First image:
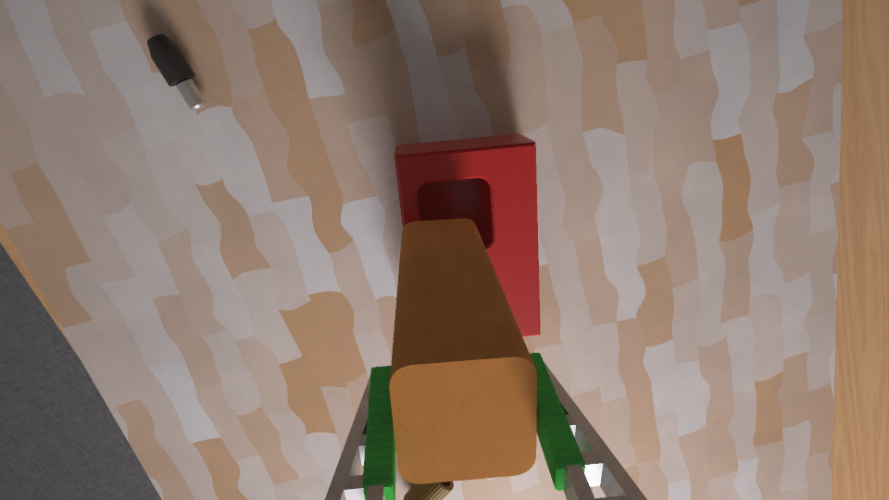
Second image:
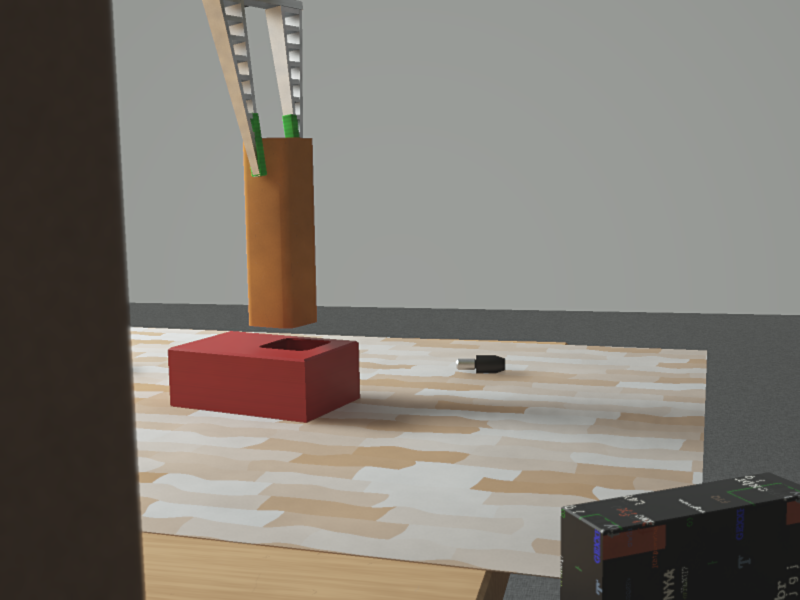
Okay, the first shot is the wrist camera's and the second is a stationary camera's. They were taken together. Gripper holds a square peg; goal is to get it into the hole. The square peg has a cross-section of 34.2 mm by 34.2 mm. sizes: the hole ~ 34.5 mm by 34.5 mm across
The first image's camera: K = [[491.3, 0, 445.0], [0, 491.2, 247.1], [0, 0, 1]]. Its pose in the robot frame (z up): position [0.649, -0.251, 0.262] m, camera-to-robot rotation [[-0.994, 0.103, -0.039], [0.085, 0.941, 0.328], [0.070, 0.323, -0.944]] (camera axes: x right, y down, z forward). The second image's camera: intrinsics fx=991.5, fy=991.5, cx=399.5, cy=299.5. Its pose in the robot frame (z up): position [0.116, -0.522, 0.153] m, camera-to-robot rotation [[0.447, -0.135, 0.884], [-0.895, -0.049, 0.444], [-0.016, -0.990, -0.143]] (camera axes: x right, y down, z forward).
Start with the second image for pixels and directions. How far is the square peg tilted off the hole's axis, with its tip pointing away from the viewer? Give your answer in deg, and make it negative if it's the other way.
-1
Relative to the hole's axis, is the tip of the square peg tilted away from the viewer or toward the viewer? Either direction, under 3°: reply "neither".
neither
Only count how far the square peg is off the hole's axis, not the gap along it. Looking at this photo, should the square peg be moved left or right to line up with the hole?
It should be moved right.
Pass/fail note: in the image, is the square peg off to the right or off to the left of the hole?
Off to the left
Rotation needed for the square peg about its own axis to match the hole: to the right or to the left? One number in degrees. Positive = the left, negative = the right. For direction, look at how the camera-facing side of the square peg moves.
-2
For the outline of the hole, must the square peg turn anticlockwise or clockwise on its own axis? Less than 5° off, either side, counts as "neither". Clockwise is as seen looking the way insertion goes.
neither
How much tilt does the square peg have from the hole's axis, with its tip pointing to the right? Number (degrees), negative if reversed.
0
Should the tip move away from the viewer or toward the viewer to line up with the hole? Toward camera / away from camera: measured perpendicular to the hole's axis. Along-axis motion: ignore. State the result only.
toward
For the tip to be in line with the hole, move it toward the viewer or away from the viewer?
toward
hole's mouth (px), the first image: [455, 216]
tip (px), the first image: [440, 255]
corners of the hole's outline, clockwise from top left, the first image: [415, 184], [489, 177], [493, 247], [423, 254]
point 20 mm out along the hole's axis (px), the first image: [459, 228]
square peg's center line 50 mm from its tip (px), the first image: [447, 301]
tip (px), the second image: [283, 323]
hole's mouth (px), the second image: [295, 344]
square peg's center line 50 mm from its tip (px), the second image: [281, 245]
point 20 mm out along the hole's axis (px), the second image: [294, 312]
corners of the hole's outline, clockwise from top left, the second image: [257, 347], [287, 337], [333, 341], [304, 351]
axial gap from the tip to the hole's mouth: 1.08 cm
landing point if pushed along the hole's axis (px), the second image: [284, 340]
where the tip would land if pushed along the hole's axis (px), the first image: [439, 247]
